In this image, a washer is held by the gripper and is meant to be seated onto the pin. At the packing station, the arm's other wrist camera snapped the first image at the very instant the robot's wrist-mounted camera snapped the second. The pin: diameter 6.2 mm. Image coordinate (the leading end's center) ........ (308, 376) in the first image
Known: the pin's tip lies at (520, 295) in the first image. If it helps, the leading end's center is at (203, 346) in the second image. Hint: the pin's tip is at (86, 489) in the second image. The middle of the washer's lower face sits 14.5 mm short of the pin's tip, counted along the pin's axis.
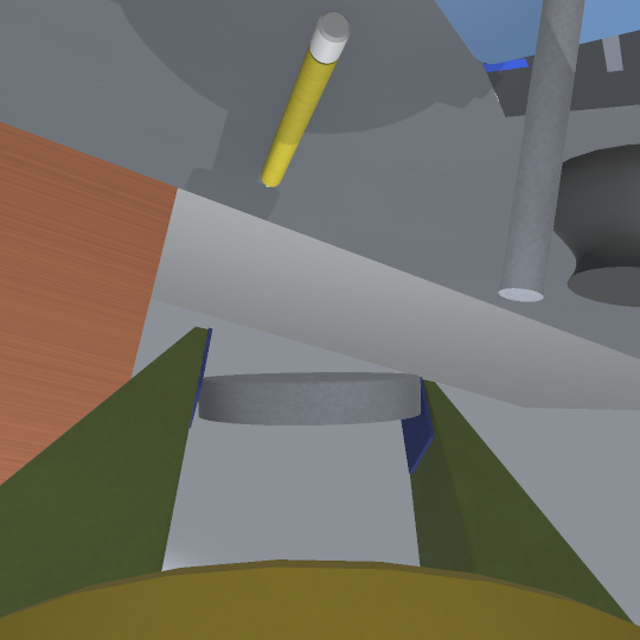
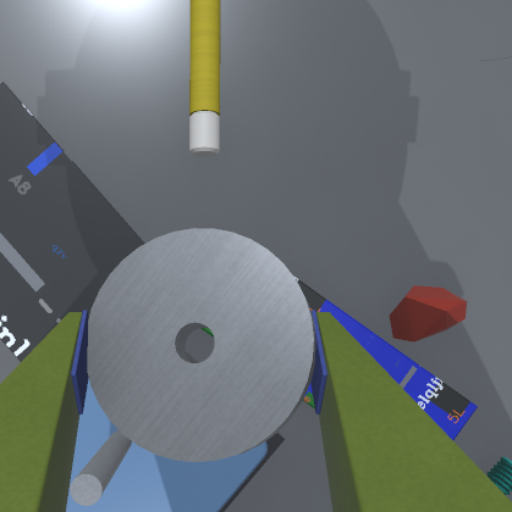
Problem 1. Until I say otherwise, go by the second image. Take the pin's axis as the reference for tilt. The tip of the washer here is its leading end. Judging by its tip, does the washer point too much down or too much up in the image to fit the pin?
down

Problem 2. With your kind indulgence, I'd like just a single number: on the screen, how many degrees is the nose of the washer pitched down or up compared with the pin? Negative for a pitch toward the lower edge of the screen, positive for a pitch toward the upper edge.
-7°

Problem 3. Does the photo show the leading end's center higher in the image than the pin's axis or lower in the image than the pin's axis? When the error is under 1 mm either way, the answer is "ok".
Higher

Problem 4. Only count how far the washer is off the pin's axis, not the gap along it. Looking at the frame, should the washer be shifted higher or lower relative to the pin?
Lower
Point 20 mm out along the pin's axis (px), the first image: (500, 433)
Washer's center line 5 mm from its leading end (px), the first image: (309, 405)
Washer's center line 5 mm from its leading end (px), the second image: (196, 343)
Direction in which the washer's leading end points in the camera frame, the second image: [0.24, 0.11, 0.97]
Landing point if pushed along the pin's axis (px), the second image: (203, 345)
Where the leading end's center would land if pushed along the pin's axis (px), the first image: (324, 297)

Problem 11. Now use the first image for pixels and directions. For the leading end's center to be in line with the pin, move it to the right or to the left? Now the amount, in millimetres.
30.3 mm right

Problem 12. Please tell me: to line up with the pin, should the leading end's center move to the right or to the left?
Right
